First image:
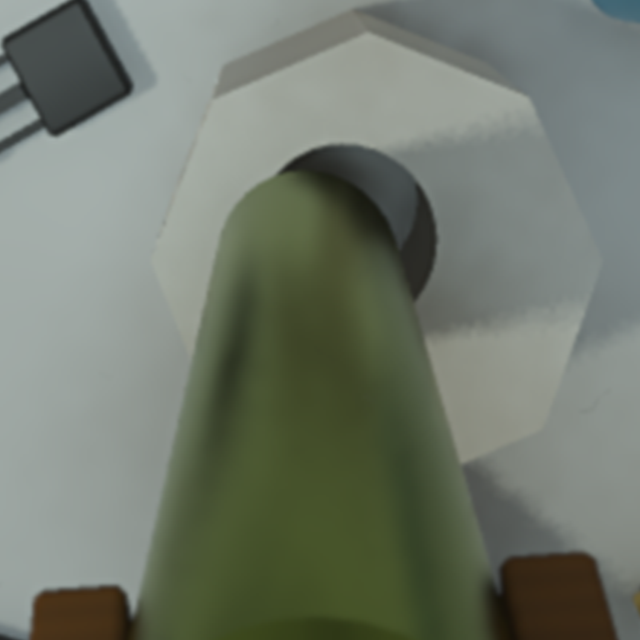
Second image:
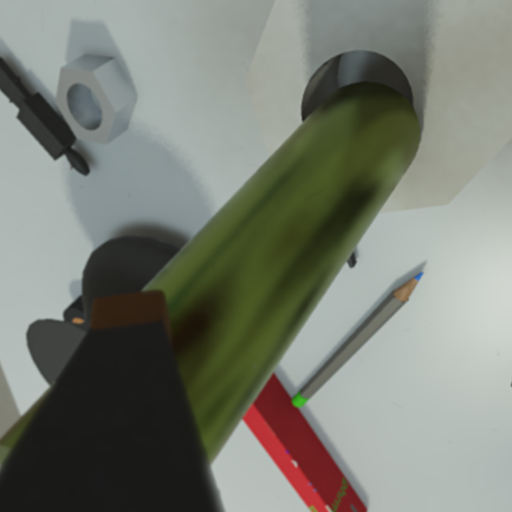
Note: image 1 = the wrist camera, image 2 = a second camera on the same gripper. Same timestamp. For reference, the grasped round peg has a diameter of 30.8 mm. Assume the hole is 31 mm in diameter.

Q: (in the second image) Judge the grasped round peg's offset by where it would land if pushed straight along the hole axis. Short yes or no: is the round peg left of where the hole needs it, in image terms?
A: No
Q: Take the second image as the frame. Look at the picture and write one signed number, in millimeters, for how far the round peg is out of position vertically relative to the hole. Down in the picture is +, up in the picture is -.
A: +6 mm
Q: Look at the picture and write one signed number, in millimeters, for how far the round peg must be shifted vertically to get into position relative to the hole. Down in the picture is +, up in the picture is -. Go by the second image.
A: -6 mm
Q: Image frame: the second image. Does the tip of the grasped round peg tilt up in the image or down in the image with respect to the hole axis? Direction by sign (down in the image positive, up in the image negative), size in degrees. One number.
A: -1
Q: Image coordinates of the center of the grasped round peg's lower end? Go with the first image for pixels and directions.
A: [307, 264]
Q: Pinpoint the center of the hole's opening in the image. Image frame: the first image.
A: [344, 237]
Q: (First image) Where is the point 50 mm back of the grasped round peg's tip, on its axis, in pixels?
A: [311, 380]
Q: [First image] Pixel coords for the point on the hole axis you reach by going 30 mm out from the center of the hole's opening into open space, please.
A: [357, 295]
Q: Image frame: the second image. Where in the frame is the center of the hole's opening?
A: [353, 111]
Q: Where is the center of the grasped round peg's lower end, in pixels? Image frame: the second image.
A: [361, 139]
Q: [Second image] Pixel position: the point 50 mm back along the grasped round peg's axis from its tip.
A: [284, 235]
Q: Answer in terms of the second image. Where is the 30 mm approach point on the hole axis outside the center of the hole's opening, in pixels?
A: [310, 161]
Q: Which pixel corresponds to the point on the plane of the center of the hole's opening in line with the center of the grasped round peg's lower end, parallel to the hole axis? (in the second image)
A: [363, 136]
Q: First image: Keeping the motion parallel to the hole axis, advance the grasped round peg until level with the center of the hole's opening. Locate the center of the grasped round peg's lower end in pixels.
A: [307, 261]
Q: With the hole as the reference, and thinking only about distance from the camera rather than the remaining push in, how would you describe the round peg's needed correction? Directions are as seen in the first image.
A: Closer to the camera
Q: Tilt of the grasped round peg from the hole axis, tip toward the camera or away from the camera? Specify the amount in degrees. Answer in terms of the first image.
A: 0 degrees
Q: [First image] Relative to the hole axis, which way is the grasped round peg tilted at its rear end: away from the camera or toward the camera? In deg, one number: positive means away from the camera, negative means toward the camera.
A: 0
